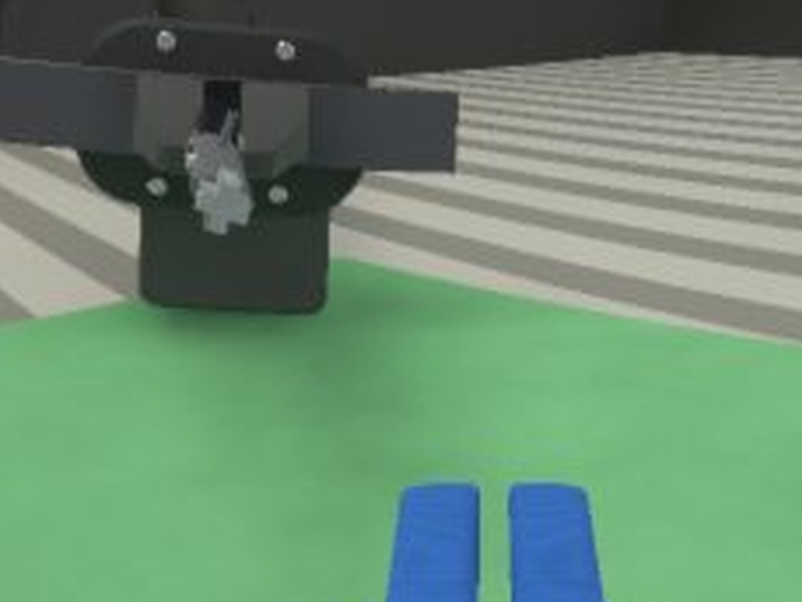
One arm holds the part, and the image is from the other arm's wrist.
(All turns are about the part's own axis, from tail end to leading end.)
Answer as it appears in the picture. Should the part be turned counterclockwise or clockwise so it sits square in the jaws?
Counterclockwise
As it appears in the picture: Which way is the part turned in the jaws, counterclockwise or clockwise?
Clockwise
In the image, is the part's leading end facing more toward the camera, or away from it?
Toward
